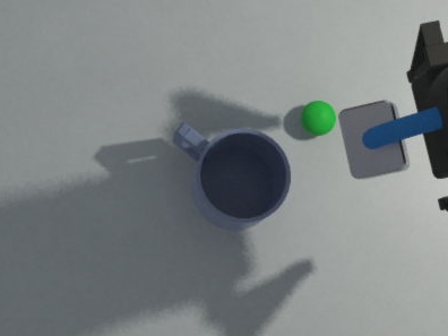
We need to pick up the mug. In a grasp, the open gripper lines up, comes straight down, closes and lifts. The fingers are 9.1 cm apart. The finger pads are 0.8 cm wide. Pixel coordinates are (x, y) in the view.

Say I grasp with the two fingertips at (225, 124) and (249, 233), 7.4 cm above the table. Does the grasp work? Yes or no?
Yes
